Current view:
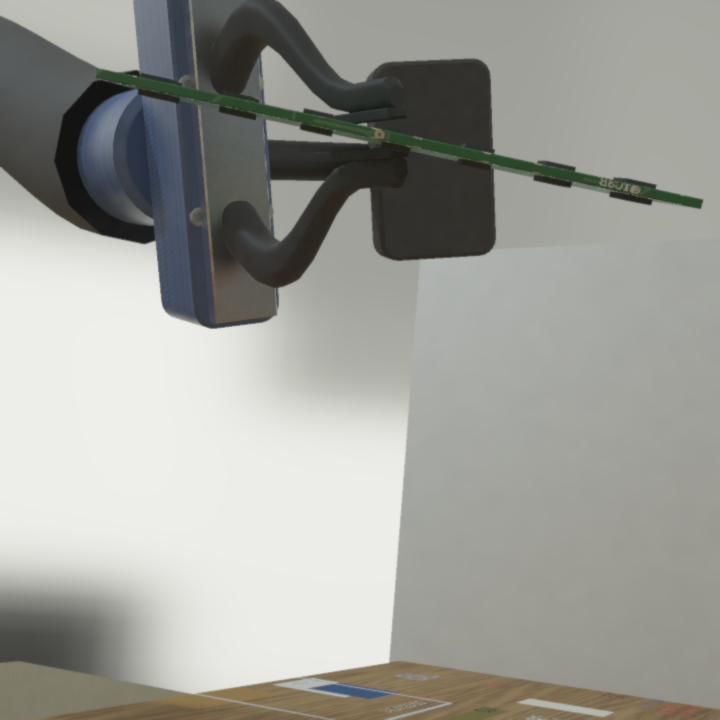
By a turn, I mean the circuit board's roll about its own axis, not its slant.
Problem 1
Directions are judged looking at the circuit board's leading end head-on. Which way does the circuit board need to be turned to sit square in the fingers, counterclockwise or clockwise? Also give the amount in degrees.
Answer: Counterclockwise, 15°
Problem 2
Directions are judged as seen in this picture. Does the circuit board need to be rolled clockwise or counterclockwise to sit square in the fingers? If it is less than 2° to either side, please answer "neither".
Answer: Counterclockwise
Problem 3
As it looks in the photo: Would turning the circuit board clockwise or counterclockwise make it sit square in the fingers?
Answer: Counterclockwise
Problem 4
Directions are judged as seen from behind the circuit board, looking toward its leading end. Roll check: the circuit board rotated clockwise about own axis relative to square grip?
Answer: No
